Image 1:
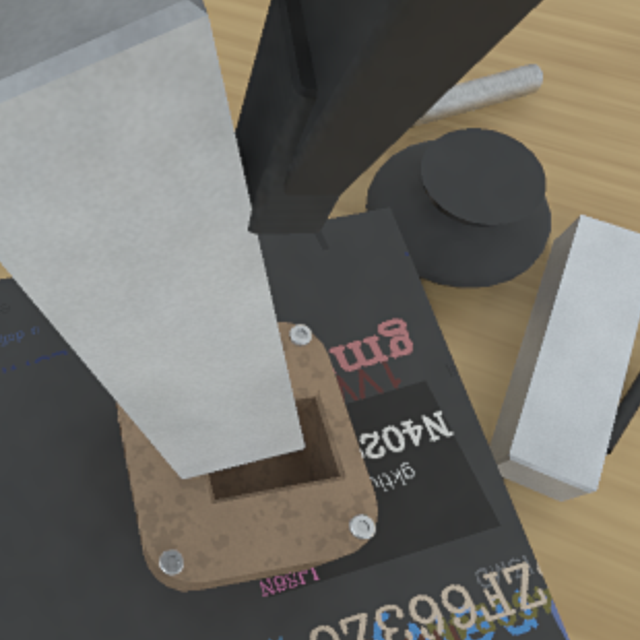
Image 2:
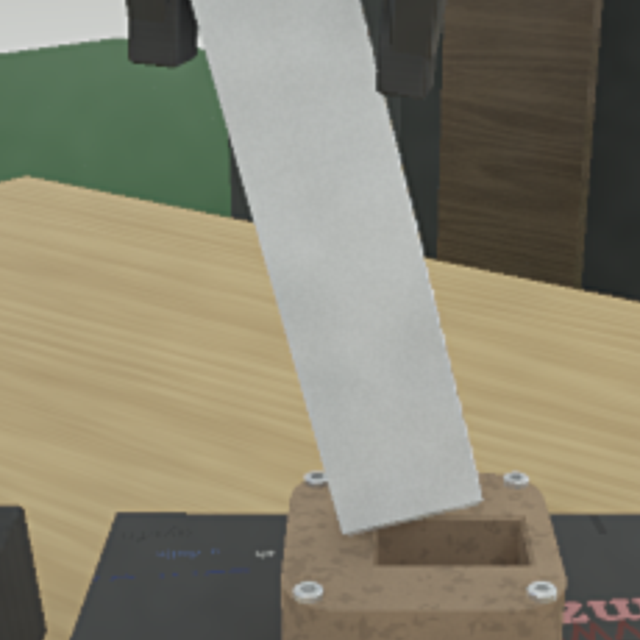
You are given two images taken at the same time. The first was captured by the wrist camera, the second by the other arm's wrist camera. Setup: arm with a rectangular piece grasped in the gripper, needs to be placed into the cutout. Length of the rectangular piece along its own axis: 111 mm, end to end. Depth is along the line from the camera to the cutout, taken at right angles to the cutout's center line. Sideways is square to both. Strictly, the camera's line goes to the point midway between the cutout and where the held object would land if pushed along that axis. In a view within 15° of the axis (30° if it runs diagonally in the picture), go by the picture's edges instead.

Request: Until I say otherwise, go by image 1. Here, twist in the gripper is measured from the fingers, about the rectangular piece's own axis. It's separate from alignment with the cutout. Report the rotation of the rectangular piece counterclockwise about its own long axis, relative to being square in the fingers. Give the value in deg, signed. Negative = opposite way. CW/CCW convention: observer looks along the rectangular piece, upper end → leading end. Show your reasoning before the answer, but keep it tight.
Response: Across its leading end, its midline runs from (180, 443) to (288, 413)
Square in the fingers, that would run from (179, 436) to (289, 420)
So it's rolled about 7° counterclockwise
Answer: 7

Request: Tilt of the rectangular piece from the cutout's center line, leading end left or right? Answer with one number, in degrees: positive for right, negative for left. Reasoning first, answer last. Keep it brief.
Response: Leading end at (233, 428)
50 mm back along its center line: (184, 327)
If it were straight, that would be at (270, 340)
The difference has a component of 82.3 px left
At about 6.01 px/mm, that's 82.3 / 6.01 = 13.7 mm
Its upper end leans asin(13.7 / 50) = 16° that way, so its leading end points right
Answer: 16
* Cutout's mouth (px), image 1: (266, 445)
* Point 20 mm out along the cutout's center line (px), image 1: (282, 420)
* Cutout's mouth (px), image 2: (451, 539)
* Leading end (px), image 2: (413, 506)
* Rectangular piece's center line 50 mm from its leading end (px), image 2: (350, 270)
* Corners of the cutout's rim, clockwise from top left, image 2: (376, 516), (520, 516), (531, 564), (377, 564)
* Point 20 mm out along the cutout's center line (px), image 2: (454, 450)
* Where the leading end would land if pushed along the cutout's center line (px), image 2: (412, 530)
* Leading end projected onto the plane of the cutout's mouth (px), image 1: (230, 435)

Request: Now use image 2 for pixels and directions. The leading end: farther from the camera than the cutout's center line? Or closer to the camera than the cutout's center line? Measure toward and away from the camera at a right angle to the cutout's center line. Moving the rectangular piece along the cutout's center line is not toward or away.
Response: Farther

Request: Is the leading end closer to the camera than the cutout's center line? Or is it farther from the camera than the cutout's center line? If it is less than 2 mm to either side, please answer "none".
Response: Farther

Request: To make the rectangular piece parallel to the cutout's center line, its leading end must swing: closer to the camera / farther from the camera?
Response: Farther
